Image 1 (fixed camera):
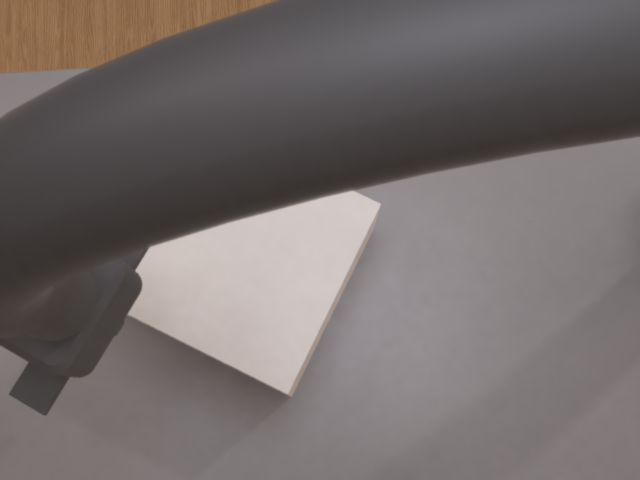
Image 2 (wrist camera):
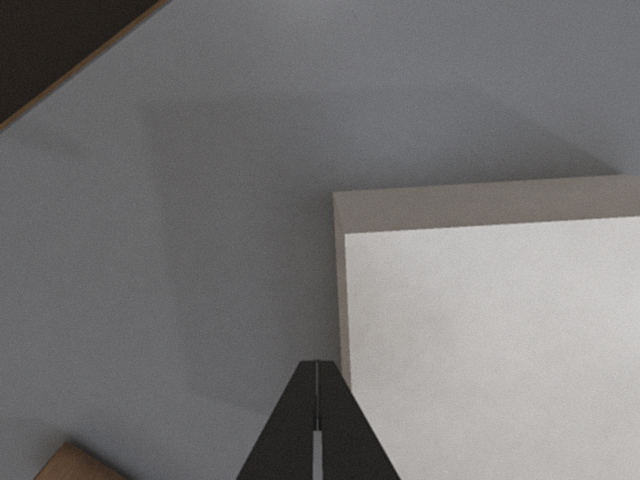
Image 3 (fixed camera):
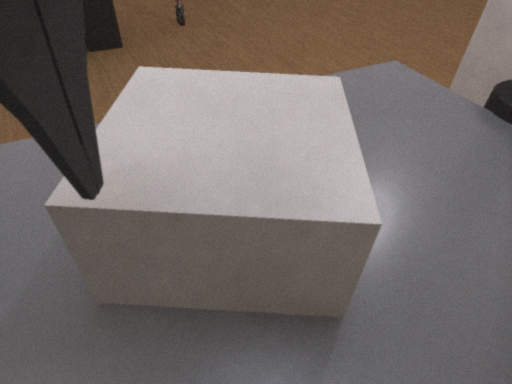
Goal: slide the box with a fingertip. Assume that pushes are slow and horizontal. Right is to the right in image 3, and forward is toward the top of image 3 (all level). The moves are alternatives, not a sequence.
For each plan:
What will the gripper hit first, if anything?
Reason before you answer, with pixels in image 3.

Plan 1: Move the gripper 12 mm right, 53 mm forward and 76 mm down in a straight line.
Path of the gripper's tip: [94, 192] to [174, 222]
Height above the table: 105 mm to 29 mm
After 25 mm, a finger hits the box at [128, 205].
Answer: The box

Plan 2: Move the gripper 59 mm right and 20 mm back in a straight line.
Path of the gripper's tip: [94, 192] to [244, 235]
Height above the table: 105 mm to 105 mm
Nothing is in the way.
Answer: Nothing

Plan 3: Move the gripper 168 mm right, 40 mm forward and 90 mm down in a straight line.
Path of the gripper's tip: [94, 192] to [412, 257]
Height above the table: 105 mm to 15 mm
After 43 mm, a finger hits the box at [193, 212].
Answer: The box
